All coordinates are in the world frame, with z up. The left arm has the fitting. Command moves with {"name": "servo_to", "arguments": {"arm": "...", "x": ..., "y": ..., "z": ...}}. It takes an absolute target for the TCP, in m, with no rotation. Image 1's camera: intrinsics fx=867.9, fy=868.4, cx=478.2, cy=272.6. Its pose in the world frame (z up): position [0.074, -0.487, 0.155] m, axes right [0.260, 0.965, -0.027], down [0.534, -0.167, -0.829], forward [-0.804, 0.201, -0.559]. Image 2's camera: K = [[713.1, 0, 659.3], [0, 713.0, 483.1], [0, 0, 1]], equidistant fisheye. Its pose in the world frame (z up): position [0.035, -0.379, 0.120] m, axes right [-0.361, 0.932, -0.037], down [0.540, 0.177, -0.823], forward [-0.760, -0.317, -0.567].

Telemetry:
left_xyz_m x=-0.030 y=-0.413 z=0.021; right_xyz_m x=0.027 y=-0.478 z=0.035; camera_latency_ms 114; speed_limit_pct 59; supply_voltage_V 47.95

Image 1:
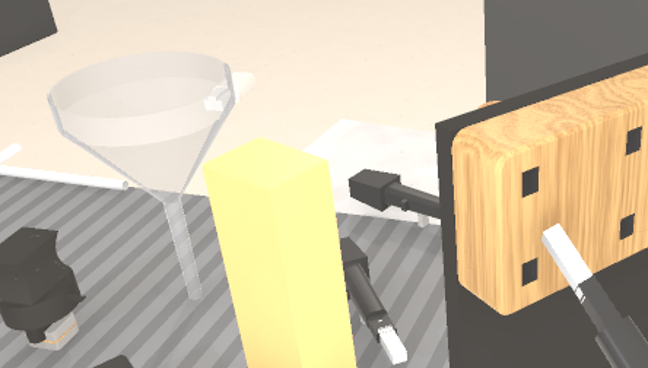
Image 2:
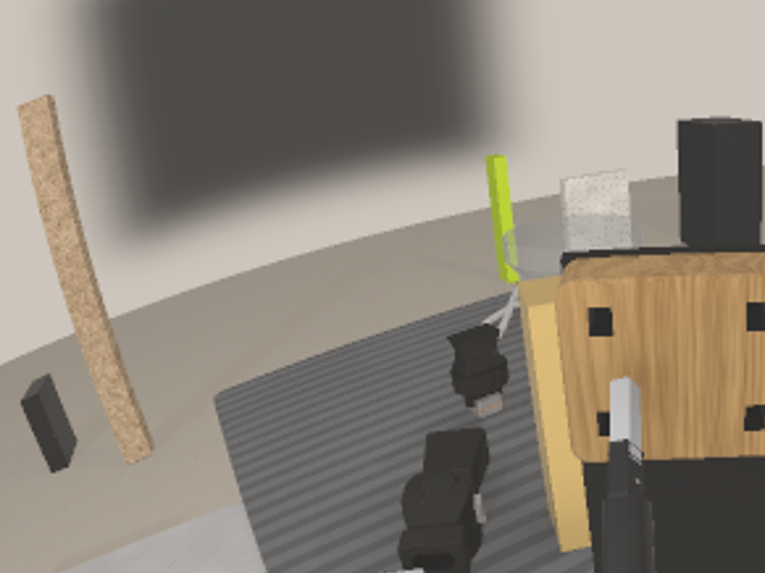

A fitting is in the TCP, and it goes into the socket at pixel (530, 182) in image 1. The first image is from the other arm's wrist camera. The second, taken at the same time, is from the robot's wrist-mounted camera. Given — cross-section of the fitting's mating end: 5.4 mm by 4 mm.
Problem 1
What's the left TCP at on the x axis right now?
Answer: -0.030
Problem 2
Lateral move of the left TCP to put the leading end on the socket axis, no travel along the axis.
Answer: {"name": "servo_to", "arguments": {"arm": "left", "x": -0.028, "y": -0.417, "z": 0.034}}
